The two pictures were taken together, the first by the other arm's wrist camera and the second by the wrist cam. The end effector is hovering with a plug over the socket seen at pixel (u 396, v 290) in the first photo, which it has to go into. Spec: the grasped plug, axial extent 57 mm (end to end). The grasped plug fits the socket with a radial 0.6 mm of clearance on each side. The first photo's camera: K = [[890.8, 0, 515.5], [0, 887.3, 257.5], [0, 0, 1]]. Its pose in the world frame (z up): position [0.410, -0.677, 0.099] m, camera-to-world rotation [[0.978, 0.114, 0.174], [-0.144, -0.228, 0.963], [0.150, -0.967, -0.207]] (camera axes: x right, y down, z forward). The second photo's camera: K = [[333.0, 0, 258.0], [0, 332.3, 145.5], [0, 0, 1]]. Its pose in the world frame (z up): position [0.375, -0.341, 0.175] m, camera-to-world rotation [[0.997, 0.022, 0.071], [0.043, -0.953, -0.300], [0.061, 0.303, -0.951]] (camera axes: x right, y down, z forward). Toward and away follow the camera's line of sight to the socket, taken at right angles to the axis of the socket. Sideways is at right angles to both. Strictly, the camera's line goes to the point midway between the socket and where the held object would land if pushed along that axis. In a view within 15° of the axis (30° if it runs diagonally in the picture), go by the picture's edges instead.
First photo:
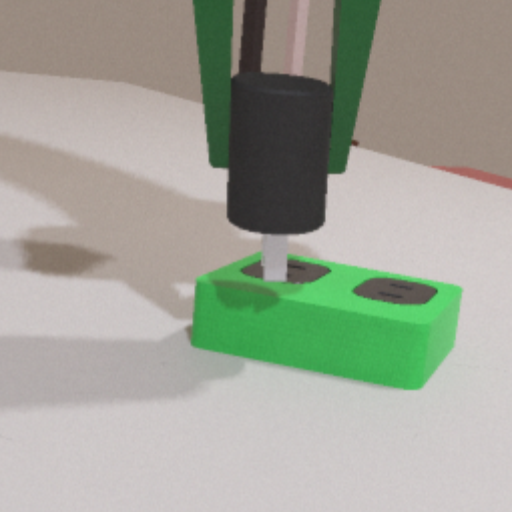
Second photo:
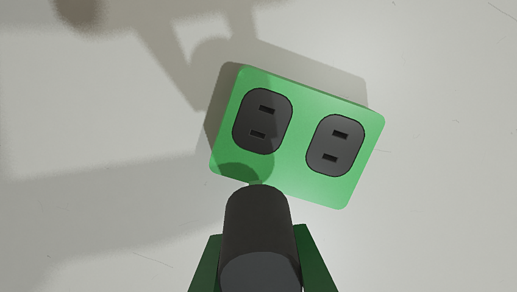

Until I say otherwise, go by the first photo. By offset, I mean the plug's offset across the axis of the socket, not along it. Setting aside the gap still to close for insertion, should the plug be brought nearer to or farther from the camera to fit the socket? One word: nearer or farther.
farther
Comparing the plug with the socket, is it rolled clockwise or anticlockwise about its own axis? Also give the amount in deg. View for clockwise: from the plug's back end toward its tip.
anticlockwise, 28°
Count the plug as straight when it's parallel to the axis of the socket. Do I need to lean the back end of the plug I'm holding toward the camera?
No.
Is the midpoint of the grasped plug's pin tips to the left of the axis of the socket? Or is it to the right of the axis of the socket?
left
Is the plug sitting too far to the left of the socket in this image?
Yes
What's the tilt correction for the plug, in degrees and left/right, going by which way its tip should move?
2° left
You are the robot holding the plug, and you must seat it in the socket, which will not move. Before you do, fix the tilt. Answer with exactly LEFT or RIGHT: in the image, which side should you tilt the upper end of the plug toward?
RIGHT
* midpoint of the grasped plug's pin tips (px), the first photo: (273, 273)
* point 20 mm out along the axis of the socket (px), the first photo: (403, 232)
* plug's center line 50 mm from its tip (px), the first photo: (281, 108)
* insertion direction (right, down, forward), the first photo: [-0.15, 0.97, 0.21]
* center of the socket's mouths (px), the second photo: (335, 146)
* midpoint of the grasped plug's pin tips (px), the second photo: (257, 192)
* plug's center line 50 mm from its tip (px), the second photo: (260, 269)
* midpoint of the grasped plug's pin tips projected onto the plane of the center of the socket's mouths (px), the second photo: (256, 186)
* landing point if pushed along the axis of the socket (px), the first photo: (271, 296)
